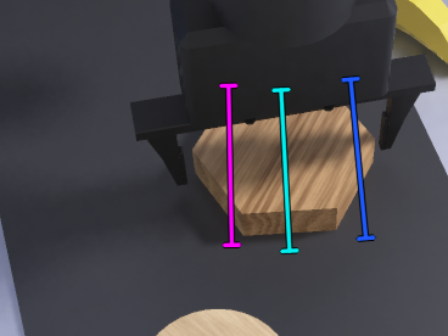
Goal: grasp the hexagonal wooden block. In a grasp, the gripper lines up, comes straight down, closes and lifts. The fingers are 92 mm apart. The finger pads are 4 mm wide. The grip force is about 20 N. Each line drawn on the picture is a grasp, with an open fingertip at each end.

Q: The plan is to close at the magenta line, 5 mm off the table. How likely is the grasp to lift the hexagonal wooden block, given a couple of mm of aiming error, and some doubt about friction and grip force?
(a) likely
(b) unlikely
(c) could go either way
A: b
